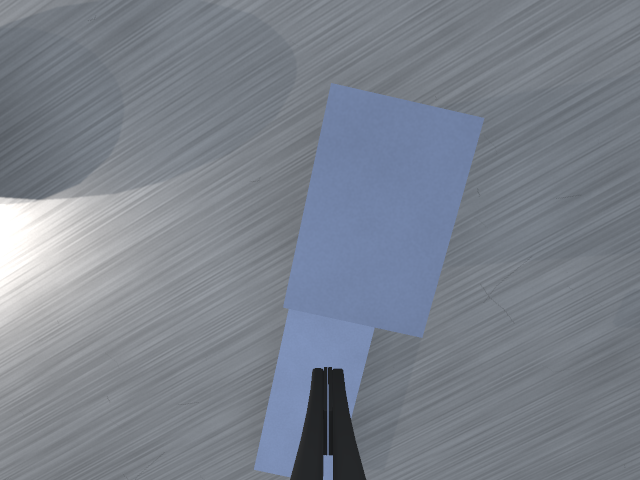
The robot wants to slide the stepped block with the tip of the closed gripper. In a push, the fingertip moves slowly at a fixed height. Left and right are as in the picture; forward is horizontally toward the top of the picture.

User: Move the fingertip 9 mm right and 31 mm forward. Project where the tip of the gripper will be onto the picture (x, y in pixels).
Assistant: (358, 289)

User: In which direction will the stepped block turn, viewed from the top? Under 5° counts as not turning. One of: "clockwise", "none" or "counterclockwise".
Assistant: none

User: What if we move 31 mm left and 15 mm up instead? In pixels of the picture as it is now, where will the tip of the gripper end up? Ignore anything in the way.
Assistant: (212, 416)

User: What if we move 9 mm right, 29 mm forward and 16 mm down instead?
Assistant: (354, 281)

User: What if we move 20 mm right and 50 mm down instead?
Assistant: (374, 325)
